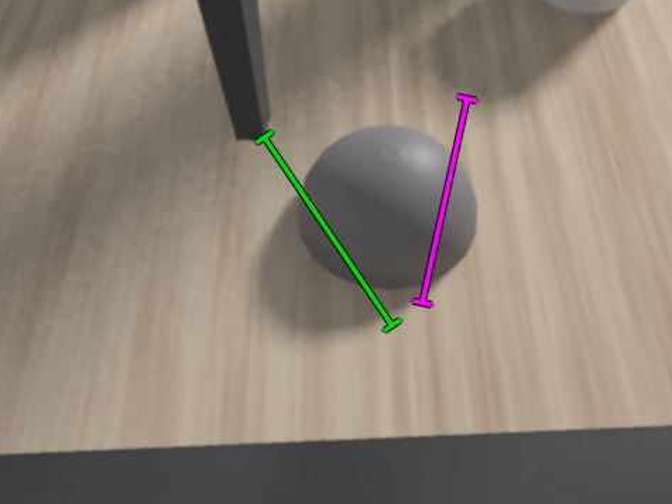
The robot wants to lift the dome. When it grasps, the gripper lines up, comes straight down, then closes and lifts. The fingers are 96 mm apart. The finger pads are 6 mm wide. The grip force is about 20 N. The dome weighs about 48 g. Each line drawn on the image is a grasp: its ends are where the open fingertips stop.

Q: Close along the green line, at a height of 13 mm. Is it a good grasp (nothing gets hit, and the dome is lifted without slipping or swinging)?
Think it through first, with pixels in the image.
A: Open fingertips: (264, 137) and (392, 325)
Way in: clear.
The fingers overlap it by 11 mm from their tips.
They meet a corner or a slope.
That's too steep for friction to hold.
Answer: No
